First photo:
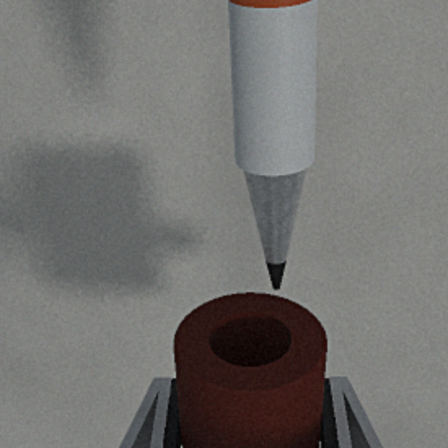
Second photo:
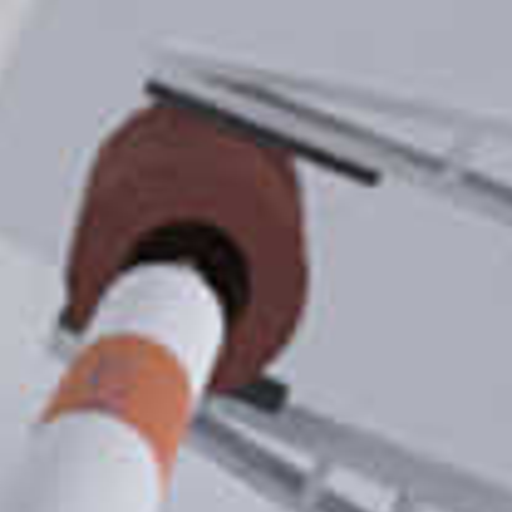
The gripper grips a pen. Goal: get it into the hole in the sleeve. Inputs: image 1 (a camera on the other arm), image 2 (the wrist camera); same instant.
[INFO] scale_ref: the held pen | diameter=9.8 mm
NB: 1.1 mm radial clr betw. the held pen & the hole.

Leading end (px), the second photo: (187, 265)
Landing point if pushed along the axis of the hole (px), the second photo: (189, 241)
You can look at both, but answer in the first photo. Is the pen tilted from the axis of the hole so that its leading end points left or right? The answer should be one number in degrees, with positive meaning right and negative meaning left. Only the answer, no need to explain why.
2
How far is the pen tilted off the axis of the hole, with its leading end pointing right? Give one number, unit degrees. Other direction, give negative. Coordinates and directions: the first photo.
2
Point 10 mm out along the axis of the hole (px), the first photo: (249, 283)
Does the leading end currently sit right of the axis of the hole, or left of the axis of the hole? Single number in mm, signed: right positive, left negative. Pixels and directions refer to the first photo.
3.6
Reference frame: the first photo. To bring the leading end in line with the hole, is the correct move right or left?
Left
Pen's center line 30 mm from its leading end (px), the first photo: (273, 68)
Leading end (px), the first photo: (276, 288)
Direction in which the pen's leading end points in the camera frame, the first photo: [0.05, 0.78, 0.62]
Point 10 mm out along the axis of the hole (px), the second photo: (183, 314)
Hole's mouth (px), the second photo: (186, 283)
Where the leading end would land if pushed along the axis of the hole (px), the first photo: (275, 333)
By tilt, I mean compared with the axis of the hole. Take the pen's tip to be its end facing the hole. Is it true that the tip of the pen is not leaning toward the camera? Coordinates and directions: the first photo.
No
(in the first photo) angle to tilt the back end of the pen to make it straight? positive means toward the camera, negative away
+5°
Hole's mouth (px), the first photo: (250, 338)
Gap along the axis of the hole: 8.2 mm
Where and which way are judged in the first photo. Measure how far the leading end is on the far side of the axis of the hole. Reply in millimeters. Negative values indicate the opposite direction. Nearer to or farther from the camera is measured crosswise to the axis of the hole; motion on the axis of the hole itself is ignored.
1.2
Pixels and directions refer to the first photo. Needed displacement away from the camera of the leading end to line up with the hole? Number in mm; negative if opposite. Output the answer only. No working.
-1.2
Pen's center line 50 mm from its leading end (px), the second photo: (102, 450)
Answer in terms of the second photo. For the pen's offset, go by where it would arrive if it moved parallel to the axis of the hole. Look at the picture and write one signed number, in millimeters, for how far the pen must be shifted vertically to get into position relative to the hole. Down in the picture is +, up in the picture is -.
+3.8 mm
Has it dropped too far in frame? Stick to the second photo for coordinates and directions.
No
